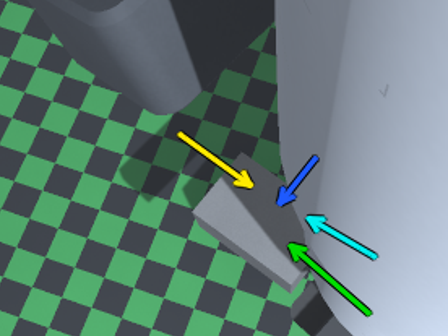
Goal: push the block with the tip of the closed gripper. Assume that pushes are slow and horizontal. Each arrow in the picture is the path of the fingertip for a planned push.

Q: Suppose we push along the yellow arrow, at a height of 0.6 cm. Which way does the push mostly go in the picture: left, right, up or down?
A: right

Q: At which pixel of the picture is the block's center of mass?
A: [266, 224]

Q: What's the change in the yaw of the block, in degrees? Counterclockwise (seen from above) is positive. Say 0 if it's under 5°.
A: -7
